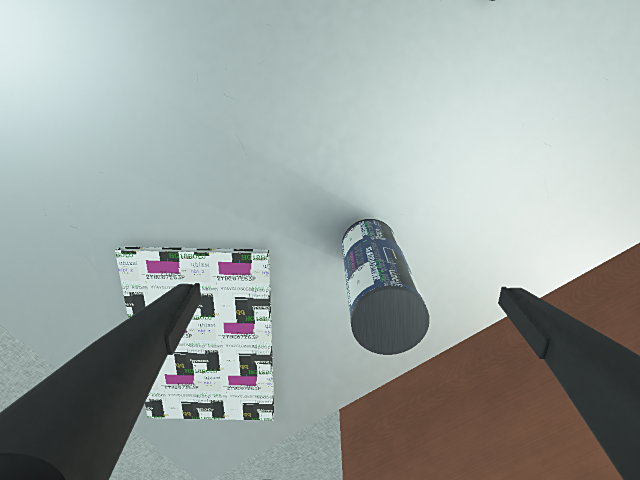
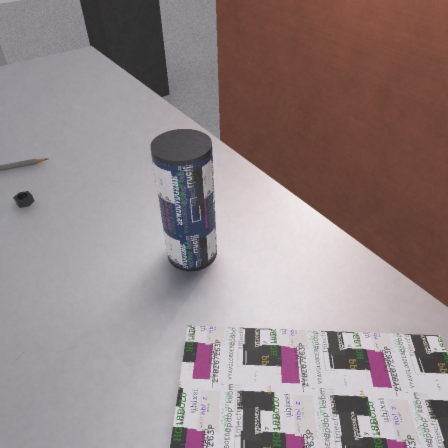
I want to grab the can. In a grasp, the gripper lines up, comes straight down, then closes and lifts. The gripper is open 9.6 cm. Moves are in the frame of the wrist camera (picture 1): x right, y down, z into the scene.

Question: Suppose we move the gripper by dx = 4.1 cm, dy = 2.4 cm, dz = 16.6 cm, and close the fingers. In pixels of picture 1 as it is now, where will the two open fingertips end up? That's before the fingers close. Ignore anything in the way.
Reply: (323, 294) and (454, 296)

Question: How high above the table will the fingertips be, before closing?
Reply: 10.6 cm

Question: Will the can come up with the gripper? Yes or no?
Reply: Yes

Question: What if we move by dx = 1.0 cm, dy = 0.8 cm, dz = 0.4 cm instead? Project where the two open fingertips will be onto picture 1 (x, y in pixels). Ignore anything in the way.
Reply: (235, 313) and (525, 316)

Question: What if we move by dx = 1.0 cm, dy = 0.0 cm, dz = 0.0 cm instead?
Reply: (233, 291) and (531, 294)

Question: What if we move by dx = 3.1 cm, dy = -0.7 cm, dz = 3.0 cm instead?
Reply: (301, 263) and (543, 266)

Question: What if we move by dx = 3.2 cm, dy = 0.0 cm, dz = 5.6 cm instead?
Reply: (305, 275) and (513, 278)

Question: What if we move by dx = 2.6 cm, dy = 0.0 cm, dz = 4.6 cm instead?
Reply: (290, 277) and (510, 280)

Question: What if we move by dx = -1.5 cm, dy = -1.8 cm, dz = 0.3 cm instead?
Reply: (158, 234) and (449, 237)

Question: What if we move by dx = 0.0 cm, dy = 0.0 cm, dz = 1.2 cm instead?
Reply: (211, 286) and (483, 289)
